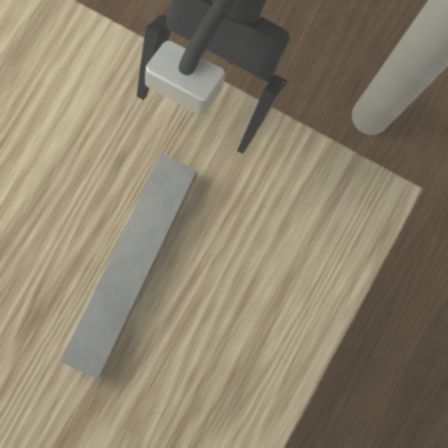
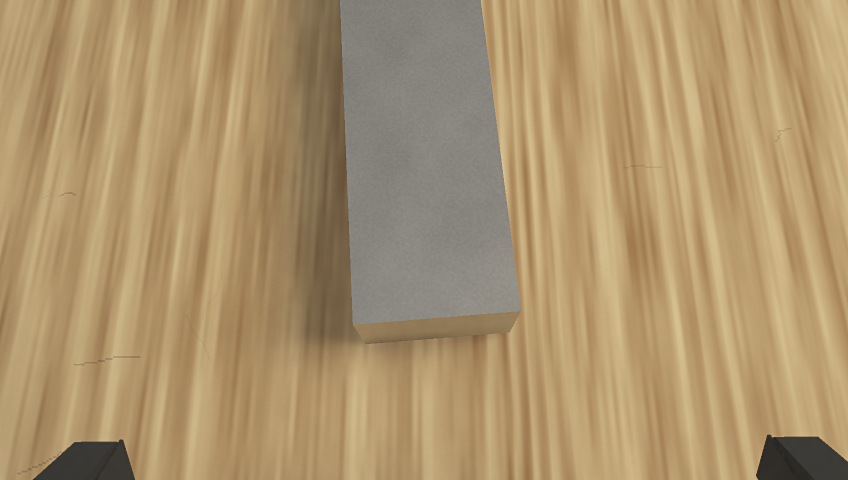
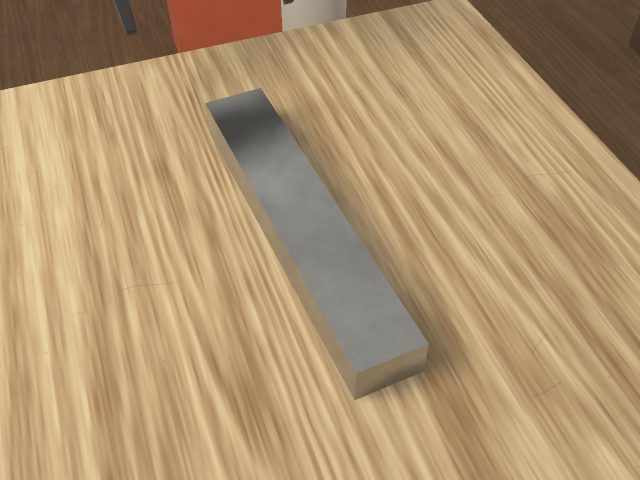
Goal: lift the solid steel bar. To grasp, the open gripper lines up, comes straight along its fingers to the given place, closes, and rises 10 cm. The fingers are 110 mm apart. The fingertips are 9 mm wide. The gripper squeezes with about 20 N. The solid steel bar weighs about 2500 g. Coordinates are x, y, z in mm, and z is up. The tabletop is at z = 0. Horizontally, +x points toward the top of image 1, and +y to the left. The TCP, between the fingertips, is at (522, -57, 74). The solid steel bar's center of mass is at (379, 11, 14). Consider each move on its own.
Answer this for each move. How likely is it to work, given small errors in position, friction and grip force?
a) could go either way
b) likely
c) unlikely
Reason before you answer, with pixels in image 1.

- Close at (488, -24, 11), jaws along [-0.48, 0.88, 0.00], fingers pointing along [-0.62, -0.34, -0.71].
Open fingertips: (121, 190) and (207, 144)
Their height above the table: 11 mm
Way in: clear.
The fingers overlap it by 20 mm from their tips.
They meet a corner or a slope.
That's too steep for friction to hold.
Answer: c

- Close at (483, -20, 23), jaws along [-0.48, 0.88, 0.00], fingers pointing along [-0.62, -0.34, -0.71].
Open fingertips: (116, 193) and (204, 146)
Their height above the table: 23 mm
Way in: clear.
The fingers overlap it by 13 mm from their tips.
They meet a corner or a slope.
That's too steep for friction to hold.
Answer: c
